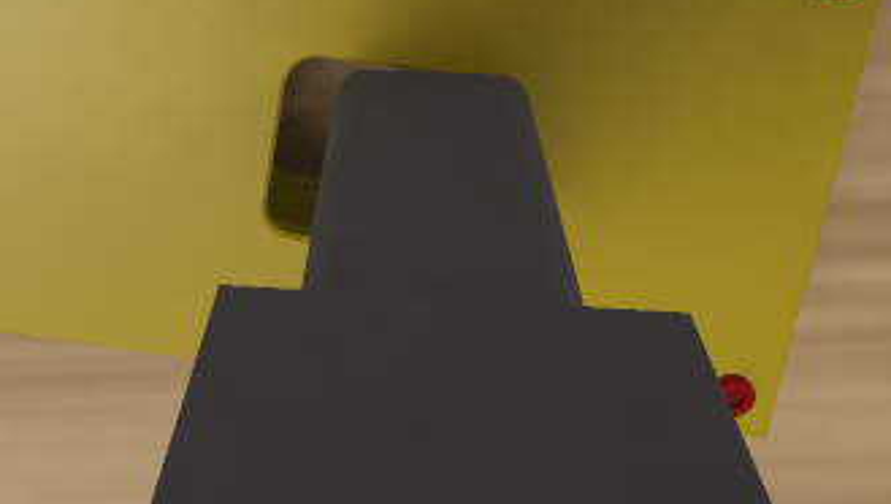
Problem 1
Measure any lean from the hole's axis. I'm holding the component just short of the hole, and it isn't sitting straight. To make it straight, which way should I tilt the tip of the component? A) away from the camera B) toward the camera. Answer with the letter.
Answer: B
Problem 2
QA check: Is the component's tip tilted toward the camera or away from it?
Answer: The tip is tilted 4° away from the camera.
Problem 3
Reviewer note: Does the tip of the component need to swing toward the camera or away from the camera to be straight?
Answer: The tip needs to swing 4° toward the camera.
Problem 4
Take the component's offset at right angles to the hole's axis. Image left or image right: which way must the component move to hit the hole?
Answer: Image left
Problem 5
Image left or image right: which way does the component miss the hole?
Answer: Image right
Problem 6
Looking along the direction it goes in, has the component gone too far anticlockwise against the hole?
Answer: Yes
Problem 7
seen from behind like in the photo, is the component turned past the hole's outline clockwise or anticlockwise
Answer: anticlockwise
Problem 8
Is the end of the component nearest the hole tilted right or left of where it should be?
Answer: right
